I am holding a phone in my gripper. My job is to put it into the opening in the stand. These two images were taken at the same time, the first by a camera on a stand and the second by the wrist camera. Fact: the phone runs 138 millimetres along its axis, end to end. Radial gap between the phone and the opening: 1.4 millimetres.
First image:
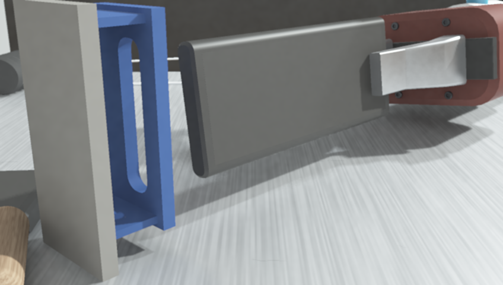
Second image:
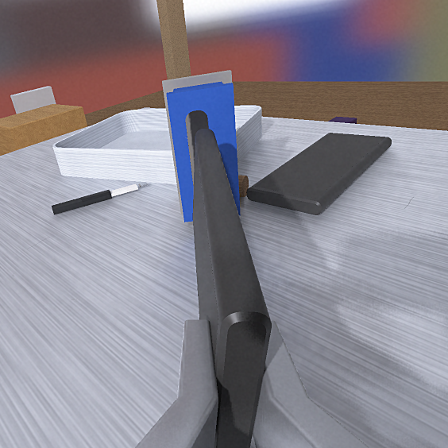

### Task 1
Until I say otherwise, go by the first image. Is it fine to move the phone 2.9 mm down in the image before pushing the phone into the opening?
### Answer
Not yet. That move goes the wrong way. Twist the phone 8 deg counterclockwise, as seen from its back end. Shift the phone 2.9 mm up in the image. Then slide it straight in.
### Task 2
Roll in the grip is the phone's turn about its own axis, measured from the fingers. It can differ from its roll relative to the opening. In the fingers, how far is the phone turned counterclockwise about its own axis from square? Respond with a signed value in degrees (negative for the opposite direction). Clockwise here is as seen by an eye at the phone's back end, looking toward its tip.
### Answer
0
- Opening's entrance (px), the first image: x=145, y=115
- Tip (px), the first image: x=191, y=112
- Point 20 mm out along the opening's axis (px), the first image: x=186, y=105
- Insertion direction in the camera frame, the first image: [-0.70, 0.22, -0.68]
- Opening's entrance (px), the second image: x=201, y=160
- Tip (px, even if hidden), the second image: x=202, y=178
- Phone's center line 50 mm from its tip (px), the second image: x=209, y=222
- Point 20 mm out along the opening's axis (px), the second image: x=203, y=172
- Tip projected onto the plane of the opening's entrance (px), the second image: x=200, y=164
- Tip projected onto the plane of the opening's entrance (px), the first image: x=146, y=122
